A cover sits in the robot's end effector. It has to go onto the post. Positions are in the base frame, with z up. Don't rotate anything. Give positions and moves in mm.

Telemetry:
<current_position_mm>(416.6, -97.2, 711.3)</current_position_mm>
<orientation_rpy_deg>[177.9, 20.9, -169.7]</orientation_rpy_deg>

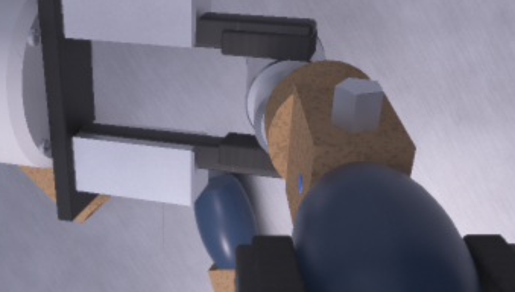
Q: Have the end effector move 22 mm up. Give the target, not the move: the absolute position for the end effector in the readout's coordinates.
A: (416.6, -97.2, 733.3)
